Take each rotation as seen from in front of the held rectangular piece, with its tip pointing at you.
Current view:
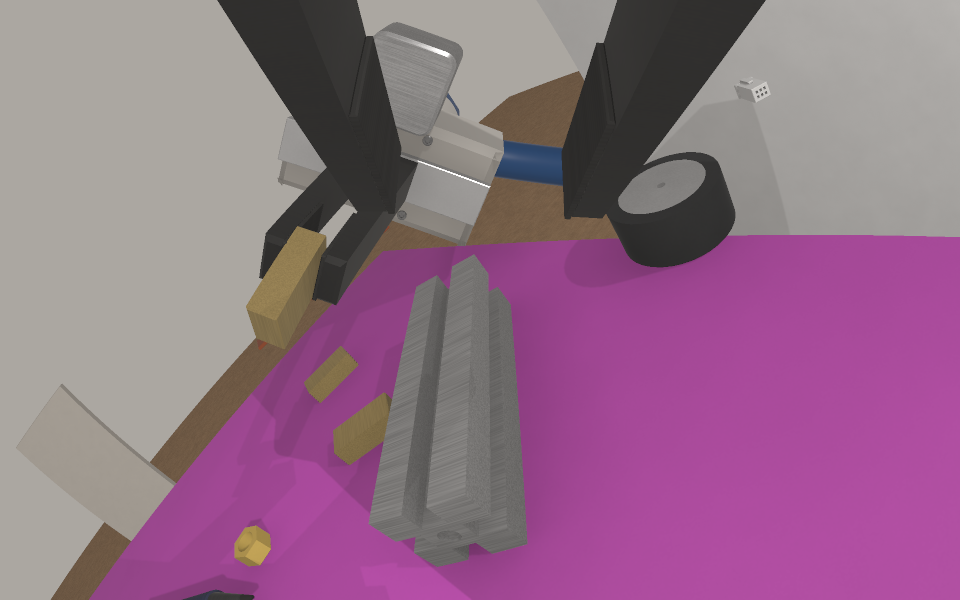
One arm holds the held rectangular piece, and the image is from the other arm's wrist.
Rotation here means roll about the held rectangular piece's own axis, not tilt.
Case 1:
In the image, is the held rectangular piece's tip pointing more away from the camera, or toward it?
toward
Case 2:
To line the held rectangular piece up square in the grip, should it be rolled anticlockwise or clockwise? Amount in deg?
6 deg clockwise
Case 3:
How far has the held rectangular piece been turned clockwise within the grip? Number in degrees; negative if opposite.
-6
